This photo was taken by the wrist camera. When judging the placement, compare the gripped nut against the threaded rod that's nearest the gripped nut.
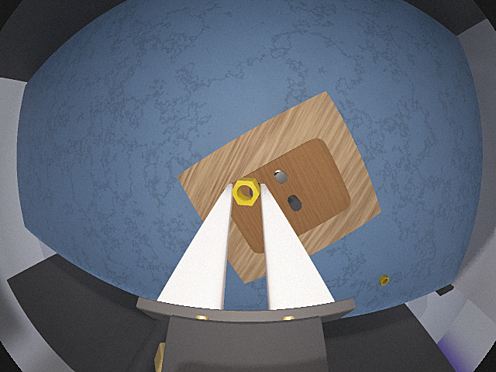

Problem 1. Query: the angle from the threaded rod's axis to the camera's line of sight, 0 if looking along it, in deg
11

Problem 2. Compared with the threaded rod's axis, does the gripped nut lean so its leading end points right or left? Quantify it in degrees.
9° right

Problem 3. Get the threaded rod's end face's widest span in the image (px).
12

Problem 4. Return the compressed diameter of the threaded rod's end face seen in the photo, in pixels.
11

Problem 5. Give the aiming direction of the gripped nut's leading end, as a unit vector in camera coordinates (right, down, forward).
[0.26, -0.27, 0.93]

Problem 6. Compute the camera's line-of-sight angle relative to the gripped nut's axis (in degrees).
23

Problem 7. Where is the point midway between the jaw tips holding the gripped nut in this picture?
(246, 188)

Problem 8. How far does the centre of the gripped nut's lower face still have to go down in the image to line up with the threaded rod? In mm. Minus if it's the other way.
+7.4

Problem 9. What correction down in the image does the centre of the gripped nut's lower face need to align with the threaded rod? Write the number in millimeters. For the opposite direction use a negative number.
+7.4

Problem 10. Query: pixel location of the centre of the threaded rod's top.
(255, 191)

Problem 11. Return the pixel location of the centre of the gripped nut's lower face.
(248, 189)

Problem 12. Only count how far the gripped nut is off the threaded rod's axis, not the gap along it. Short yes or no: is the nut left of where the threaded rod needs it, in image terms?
Yes

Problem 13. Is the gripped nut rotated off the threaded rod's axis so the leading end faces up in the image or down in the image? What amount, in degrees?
8° up

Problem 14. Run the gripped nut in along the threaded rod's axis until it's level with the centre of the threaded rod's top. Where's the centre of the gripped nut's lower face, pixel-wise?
(251, 184)

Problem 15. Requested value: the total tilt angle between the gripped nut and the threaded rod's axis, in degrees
12
